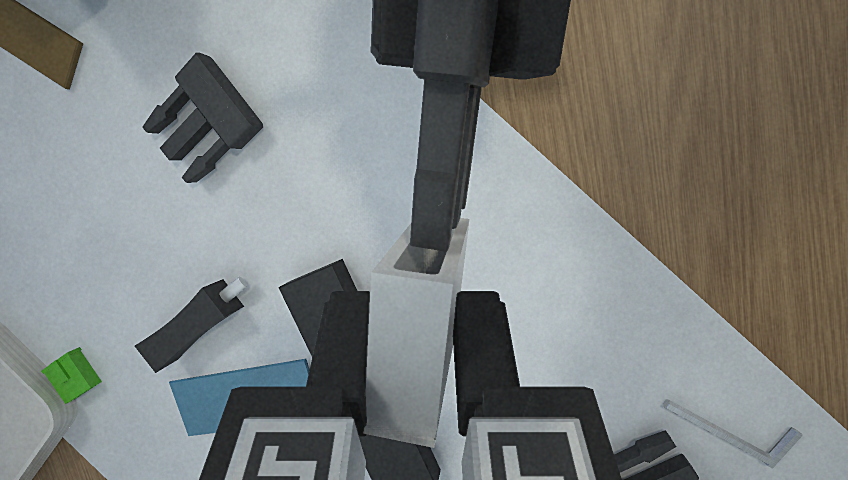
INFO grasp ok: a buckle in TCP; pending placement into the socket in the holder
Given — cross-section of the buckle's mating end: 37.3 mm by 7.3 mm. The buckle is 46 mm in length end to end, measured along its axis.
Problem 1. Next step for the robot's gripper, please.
Swing the buckle's rear end 3° away from the viewer, pivoting on its leading end. Move the buckle 2 mm to the left and 7 mm toward the viewer. Then slide it straight in.

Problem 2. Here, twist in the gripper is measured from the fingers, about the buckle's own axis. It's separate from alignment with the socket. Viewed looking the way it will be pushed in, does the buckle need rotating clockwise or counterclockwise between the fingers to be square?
counterclockwise

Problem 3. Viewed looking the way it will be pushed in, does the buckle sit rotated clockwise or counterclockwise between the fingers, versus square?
clockwise
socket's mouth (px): (431, 239)
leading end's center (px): (442, 222)
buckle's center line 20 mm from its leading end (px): (452, 131)
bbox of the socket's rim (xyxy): [391, 216, 458, 275]
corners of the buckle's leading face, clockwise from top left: (438, 201), (465, 205), (447, 251), (408, 245)
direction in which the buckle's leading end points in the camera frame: [-0.09, 0.93, 0.36]
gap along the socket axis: 2 mm
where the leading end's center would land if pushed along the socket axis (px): (441, 230)
